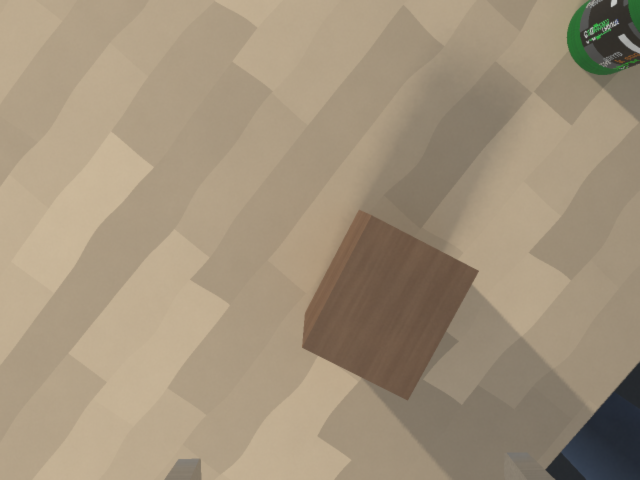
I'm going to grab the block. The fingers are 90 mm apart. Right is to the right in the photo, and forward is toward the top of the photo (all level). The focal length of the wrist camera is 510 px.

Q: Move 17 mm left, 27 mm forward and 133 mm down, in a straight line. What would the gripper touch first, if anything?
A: The block

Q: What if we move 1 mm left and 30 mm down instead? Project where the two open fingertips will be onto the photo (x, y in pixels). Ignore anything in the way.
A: (218, 423) and (470, 418)

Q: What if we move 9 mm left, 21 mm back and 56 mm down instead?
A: (210, 443) and (429, 439)

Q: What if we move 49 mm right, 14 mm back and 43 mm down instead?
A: (355, 443) and (589, 439)

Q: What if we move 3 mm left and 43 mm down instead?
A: (218, 407) and (454, 403)

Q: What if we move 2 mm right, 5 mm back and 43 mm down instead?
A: (231, 419) and (466, 414)
